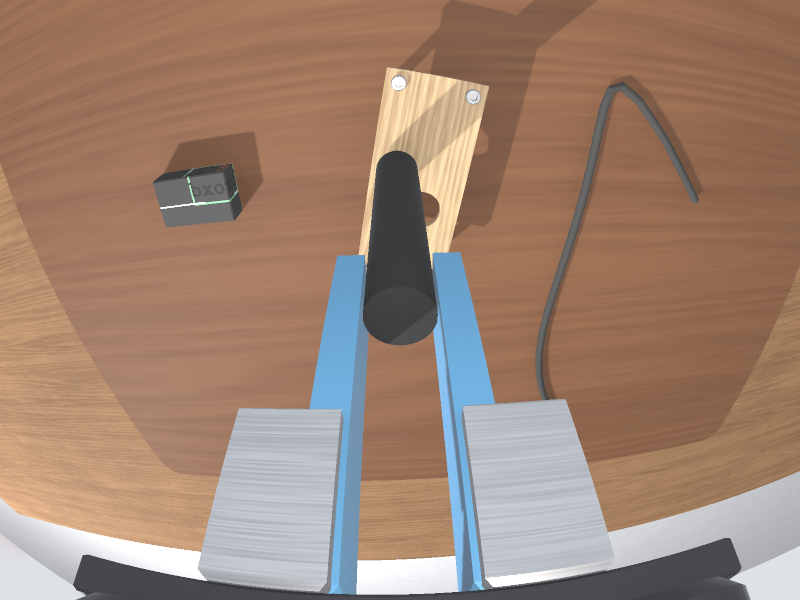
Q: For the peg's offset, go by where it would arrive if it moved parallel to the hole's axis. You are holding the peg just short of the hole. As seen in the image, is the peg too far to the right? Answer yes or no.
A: No
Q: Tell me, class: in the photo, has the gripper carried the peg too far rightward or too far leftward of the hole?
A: It has carried it too far leftward.
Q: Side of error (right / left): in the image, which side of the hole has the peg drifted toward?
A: Left
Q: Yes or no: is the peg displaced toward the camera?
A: Yes
